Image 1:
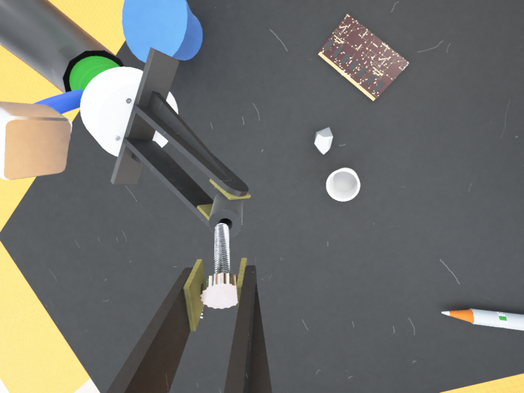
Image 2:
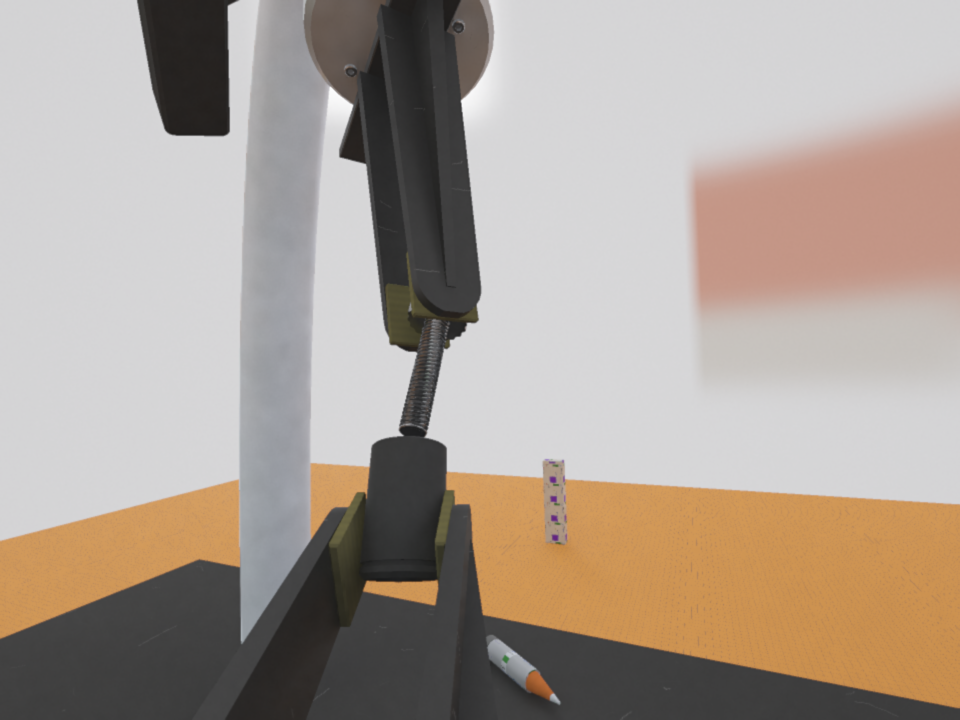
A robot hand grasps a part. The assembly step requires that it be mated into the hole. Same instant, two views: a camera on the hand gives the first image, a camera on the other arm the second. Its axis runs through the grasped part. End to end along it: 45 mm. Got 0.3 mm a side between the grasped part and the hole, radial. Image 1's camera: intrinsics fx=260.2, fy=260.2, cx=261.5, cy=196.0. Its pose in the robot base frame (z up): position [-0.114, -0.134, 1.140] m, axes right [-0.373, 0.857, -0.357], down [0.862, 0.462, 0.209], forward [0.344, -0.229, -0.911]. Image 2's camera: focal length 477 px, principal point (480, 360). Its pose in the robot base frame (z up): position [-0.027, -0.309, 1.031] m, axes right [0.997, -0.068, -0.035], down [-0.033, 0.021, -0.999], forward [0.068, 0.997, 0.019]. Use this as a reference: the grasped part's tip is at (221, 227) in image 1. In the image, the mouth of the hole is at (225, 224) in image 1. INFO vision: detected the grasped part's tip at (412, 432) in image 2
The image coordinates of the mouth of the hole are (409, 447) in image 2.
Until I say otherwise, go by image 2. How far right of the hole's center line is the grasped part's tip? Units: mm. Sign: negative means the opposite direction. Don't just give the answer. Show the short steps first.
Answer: Tip at (412, 432), hole at (409, 447)
Gap along the axis ≈ 3.7 mm
Pushed straight in, it lands at (411, 445)
Its miss has a component of 2.0 px right
Scale that way ≈ 3.8 px/mm
Offset = 2.0 / 3.8 = 0.5 mm
Answer: 0.5
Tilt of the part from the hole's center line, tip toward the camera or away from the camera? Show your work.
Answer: Tip at (412, 432)
30 mm back along its center line: (432, 345)
If it were straight, that would be at (417, 336)
The difference has a component of 6.3 px away from the camera
At about 1.67 px/mm, that's 6.3 / 1.67 = 3.8 mm
Its rear end leans asin(3.8 / 30) = 7° that way, so its tip points toward the camera
Answer: toward
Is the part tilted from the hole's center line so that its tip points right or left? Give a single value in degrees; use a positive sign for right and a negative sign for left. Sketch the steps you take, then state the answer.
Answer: Tip at (412, 432)
30 mm back along its center line: (432, 345)
If it were straight, that would be at (417, 336)
The difference has a component of 14.8 px right
At about 3.34 px/mm, that's 14.8 / 3.34 = 4.4 mm
Its rear end leans asin(4.4 / 30) = 8° that way, so its tip points left
Answer: -8
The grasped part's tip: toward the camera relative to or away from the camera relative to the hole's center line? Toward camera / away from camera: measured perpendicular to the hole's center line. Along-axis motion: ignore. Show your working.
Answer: Image 2: tip at (412, 432), hole at (409, 447)
Image 1: tip at (221, 227), hole at (225, 224)
Let g be the gap along the axis, d the offset away from image 2's camera, and s the offset to the right in image 2
s ≈ 0.5 mm
In image 2 it looks 4.0 mm out along the axis: 0.95 g - 0.3 d = 4.0
In image 1 it looks -1.7 mm across the axis (right is positive): 0.99 d - 0.1 s = -1.7
Solving: g = 3.7 mm, d = -1.7 mm
Answer: toward
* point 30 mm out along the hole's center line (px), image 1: (220, 256)
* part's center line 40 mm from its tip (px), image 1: (222, 287)
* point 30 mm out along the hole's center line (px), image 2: (415, 349)
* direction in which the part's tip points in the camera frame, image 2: [-0.12, 0.80, -0.59]
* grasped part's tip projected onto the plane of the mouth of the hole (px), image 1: (222, 224)
